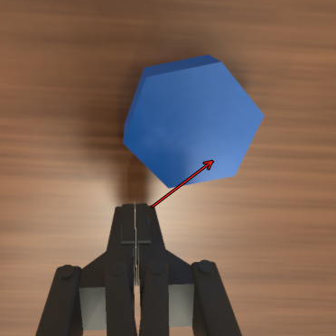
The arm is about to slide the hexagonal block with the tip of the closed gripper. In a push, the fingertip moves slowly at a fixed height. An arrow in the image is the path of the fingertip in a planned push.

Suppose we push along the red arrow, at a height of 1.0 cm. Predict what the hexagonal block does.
It slides, and turns counterclockwise by about 35° (seen from above).

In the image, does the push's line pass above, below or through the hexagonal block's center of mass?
Below it

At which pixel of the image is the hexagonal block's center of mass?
(188, 120)

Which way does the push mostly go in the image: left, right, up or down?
right

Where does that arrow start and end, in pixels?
From (152, 206) to (212, 161)
